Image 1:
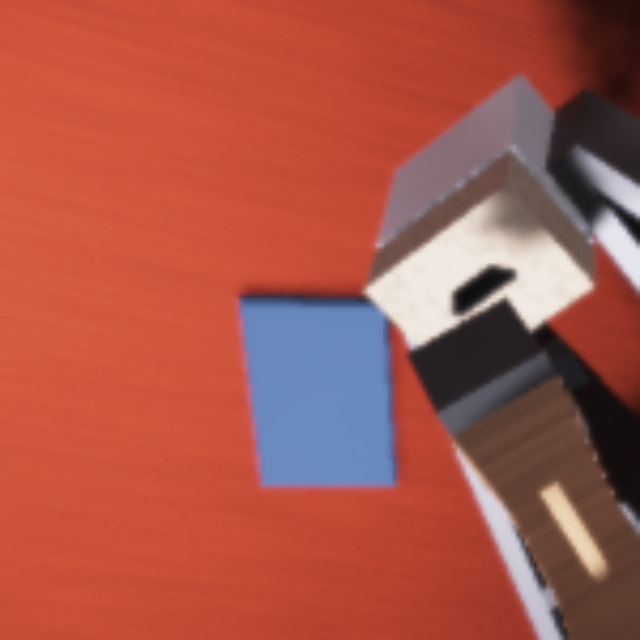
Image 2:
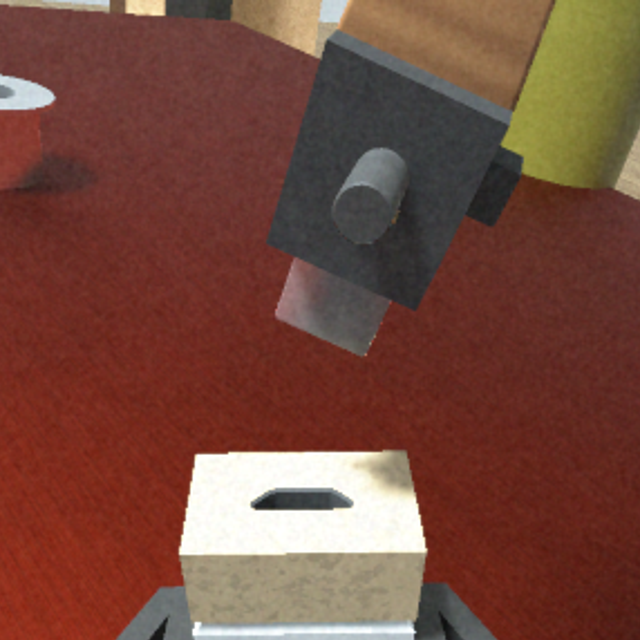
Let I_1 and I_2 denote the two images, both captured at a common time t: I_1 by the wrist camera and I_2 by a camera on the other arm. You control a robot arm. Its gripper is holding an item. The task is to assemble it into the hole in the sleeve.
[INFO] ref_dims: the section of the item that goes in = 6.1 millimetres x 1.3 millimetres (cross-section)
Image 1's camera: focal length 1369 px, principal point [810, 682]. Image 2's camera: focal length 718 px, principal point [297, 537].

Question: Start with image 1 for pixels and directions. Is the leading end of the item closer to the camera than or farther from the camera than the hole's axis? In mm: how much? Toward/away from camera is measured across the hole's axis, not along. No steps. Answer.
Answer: closer, 2.5 mm
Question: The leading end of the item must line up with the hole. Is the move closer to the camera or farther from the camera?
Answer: farther
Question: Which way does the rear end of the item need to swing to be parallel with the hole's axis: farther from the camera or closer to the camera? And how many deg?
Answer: farther, 10°
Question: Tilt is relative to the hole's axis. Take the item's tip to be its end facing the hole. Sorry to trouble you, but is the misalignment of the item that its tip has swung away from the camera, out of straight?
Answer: Yes
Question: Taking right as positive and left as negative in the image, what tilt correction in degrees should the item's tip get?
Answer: 18°
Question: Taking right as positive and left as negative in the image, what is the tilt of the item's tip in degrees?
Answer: -18°
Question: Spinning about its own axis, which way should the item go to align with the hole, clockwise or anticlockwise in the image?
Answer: It should go anticlockwise.
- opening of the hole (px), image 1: [479, 288]
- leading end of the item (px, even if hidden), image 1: [461, 331]
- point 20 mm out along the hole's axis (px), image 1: [459, 423]
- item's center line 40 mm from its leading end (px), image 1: [630, 621]
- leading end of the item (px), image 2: [321, 332]
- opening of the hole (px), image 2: [302, 498]
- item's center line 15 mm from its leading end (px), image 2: [427, 70]
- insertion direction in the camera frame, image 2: [0.01, 0.74, 0.67]
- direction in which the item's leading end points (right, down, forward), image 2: [-0.30, 0.61, 0.73]
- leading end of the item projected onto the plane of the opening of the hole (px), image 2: [320, 478]
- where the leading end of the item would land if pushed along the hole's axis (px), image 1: [472, 259]
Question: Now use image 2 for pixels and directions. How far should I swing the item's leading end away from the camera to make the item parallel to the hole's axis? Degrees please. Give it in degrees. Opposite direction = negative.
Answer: -8
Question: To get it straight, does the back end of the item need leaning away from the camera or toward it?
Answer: Away from the camera
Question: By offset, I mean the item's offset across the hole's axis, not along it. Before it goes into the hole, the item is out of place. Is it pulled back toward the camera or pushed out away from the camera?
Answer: Pushed out
